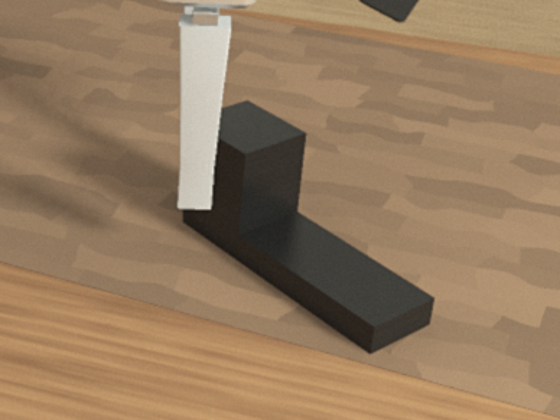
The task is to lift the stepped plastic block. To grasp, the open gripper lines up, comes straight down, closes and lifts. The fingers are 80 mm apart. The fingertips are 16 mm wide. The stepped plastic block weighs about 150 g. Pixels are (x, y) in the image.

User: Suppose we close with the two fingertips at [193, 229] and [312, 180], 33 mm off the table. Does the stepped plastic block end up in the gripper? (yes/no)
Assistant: yes
